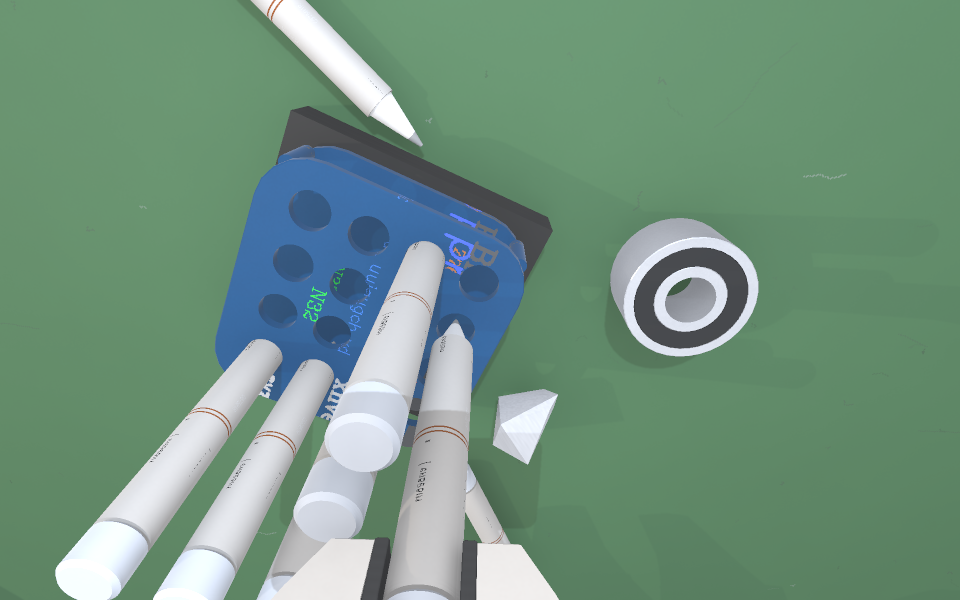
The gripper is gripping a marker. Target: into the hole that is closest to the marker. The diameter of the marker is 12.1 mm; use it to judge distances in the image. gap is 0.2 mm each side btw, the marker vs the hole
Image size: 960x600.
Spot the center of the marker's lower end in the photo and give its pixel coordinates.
(456, 321)
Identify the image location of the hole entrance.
(455, 330)
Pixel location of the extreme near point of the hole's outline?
(458, 313)
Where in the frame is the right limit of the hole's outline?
(474, 333)
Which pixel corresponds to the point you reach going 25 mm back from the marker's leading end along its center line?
(450, 363)
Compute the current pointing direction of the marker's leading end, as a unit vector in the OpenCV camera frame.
[0.02, -0.44, 0.90]
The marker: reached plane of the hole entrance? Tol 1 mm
Yes
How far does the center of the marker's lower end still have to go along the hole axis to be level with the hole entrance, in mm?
0.5 mm
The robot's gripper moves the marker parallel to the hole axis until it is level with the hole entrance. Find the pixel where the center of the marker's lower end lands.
(456, 320)
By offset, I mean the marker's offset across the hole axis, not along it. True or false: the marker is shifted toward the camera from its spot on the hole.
True
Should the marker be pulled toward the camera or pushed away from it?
pushed
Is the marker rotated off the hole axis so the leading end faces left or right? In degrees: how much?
1° left
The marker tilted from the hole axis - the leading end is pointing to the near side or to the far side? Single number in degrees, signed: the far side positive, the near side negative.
-1
